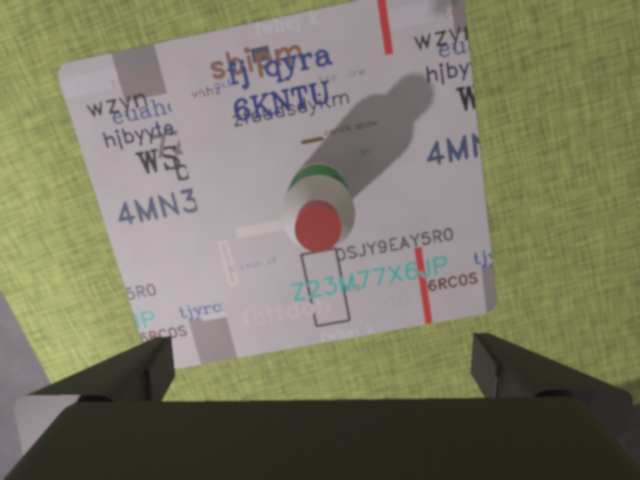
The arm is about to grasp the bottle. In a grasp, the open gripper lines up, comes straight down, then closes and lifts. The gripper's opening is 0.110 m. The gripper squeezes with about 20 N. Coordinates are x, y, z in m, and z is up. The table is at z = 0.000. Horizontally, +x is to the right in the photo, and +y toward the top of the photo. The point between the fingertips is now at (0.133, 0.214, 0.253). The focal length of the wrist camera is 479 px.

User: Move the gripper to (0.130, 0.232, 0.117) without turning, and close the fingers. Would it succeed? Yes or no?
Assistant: Yes
